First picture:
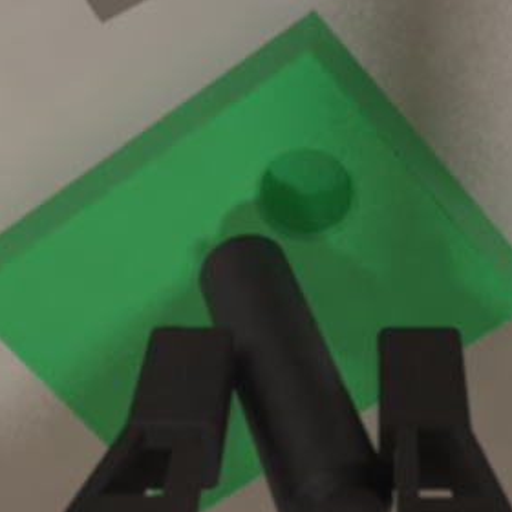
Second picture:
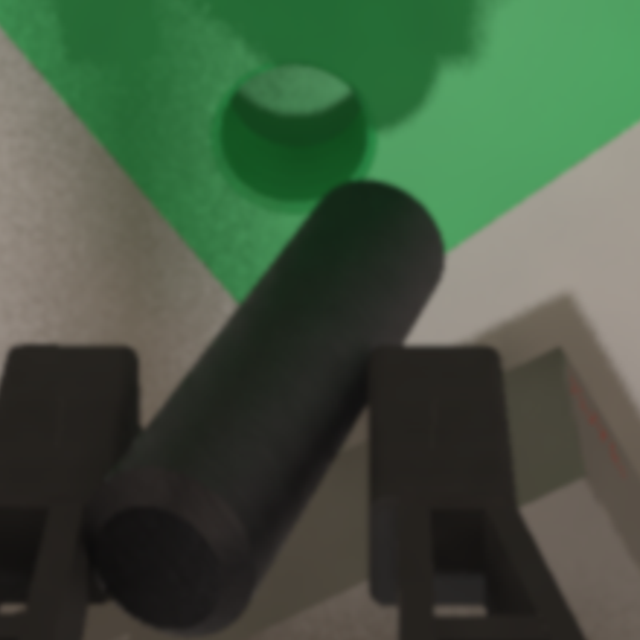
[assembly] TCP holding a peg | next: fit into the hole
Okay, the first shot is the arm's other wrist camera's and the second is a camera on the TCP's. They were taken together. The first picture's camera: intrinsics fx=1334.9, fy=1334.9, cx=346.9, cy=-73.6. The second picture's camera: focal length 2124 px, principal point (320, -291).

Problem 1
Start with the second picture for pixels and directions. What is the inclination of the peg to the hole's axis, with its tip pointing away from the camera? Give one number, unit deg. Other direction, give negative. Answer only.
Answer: 0.9

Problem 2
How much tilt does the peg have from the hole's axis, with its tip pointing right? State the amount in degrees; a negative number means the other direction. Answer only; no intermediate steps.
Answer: 18.3

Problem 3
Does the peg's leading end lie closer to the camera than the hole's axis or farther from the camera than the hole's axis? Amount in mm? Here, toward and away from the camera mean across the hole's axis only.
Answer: 0.1 mm closer
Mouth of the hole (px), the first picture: (306, 195)
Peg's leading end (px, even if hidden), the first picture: (240, 266)
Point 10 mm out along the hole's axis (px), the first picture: (302, 233)
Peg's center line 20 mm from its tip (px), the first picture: (279, 362)
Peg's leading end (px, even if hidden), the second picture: (381, 238)
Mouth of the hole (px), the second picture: (293, 138)
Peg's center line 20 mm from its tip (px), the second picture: (298, 361)
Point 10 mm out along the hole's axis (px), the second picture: (290, 191)
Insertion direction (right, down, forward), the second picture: [0.01, -0.25, 0.97]
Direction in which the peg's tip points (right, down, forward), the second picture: [0.33, -0.21, 0.92]
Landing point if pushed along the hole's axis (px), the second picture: (379, 139)
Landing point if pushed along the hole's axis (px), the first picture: (252, 195)

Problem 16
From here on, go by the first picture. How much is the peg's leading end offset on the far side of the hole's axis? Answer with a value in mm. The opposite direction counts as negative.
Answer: 1.0

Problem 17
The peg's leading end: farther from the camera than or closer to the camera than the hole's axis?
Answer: Farther
